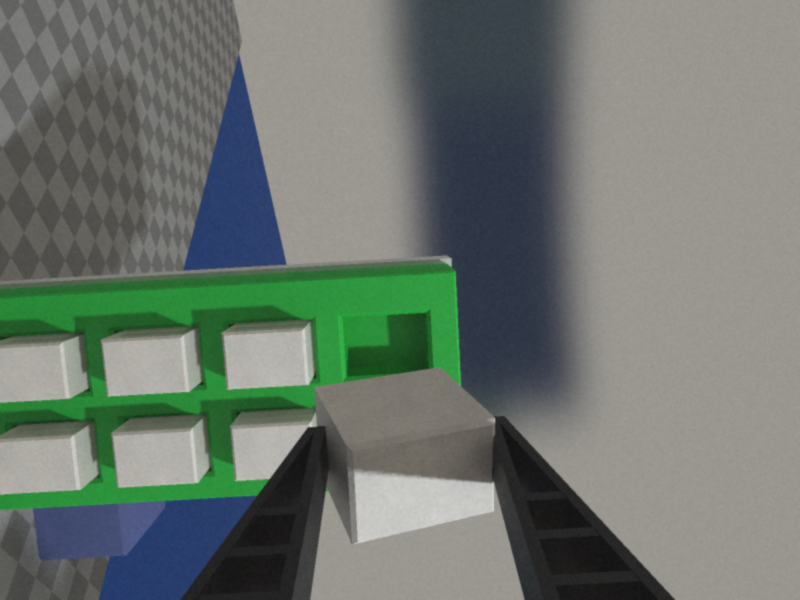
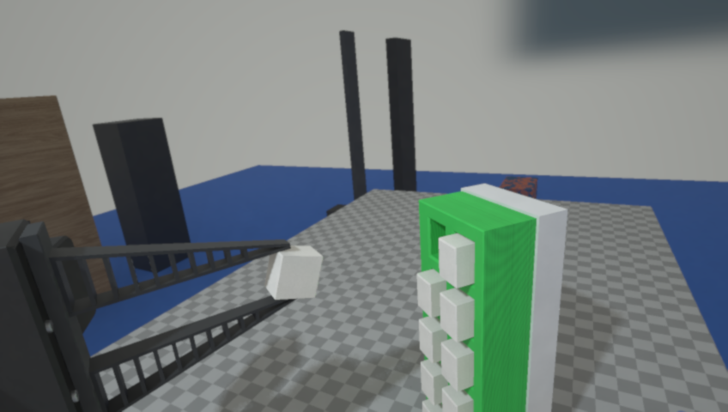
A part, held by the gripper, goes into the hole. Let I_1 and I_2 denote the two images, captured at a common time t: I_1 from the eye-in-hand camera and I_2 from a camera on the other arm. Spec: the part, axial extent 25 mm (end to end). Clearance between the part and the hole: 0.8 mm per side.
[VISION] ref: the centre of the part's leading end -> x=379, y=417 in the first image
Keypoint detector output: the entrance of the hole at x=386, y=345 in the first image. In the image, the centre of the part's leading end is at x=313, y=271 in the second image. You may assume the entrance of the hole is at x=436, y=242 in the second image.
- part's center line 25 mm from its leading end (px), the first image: x=425, y=481
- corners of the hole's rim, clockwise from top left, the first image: x=342, y=318, x=426, y=313, x=429, y=372, x=346, y=377
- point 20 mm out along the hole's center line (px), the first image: x=385, y=358
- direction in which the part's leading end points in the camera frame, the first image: [-0.32, -0.25, 0.91]
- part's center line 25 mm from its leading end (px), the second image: x=273, y=271
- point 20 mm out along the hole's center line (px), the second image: x=409, y=248
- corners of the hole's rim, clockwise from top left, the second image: x=428, y=218, x=444, y=227, x=445, y=266, x=429, y=255
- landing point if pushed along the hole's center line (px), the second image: x=435, y=241
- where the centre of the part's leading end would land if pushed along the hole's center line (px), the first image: x=385, y=341

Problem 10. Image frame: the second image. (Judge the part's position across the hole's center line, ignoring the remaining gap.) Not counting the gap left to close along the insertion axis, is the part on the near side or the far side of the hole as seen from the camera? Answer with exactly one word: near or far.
far

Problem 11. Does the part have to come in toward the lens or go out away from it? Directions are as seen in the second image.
in

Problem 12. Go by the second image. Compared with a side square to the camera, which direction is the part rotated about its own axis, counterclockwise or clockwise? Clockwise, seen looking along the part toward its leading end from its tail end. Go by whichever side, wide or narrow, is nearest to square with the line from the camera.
clockwise

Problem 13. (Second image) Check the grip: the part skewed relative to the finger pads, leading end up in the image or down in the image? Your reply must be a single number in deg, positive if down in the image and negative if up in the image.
18

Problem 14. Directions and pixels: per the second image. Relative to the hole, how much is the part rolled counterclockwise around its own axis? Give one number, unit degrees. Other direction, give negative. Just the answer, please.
0

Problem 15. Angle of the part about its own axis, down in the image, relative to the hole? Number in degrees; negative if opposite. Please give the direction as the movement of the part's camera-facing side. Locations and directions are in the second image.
0

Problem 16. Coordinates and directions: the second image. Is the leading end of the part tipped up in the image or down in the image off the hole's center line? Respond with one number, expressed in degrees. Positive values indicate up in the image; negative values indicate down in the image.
-12

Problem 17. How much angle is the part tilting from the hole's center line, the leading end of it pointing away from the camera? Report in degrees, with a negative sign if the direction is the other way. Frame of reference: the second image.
17

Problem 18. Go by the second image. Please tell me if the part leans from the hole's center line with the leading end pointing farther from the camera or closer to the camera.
farther

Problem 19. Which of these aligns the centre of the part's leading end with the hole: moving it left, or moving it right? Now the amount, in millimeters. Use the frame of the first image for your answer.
right, 0.2 mm

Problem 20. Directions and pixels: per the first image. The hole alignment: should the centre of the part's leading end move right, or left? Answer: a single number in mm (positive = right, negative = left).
0.2
